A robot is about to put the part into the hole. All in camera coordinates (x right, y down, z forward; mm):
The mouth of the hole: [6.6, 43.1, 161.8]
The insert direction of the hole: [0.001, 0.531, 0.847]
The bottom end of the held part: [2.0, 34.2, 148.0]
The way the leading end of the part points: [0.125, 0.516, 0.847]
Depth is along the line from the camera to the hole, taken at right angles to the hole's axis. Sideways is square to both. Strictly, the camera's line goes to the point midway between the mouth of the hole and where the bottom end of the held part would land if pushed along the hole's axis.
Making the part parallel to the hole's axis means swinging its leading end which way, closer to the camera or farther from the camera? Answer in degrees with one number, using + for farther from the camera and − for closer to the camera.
-1

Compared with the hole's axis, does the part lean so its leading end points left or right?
right

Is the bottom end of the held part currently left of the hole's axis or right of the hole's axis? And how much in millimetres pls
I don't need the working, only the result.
left, 4.6 mm
